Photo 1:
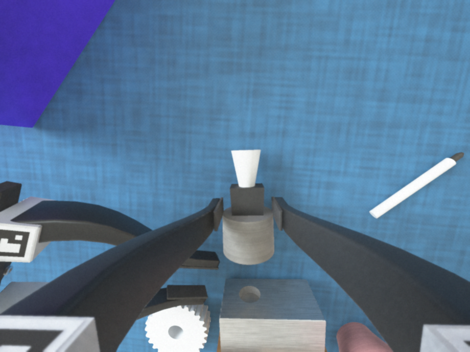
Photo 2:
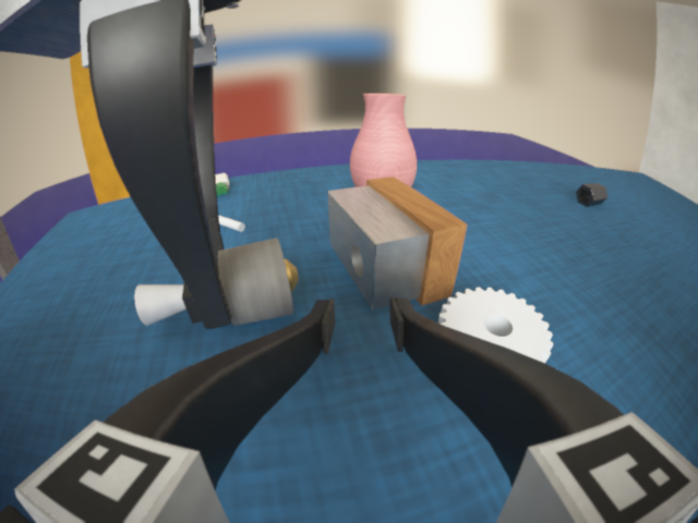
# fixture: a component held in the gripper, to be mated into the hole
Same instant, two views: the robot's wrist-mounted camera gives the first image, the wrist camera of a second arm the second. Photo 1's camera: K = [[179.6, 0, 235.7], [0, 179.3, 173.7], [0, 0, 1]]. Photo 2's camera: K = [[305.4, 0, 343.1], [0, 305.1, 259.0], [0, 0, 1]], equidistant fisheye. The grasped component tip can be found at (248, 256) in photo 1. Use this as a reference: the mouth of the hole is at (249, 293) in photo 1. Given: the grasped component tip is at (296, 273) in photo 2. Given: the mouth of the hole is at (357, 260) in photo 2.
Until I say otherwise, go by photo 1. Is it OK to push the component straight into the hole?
Yes. It's lined up and straight, so slide it straight in.

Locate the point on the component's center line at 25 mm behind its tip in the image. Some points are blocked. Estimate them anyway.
(247, 221)

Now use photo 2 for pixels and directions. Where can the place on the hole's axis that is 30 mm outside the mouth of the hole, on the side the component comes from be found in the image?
(293, 274)

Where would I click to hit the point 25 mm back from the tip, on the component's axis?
(241, 285)

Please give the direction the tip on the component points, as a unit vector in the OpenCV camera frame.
[0.94, -0.19, 0.27]

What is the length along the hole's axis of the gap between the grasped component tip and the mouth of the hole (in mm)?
28.5 mm

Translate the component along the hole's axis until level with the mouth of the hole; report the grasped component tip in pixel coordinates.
(357, 260)

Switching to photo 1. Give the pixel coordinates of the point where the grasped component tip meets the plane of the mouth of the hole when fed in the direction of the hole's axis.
(249, 293)
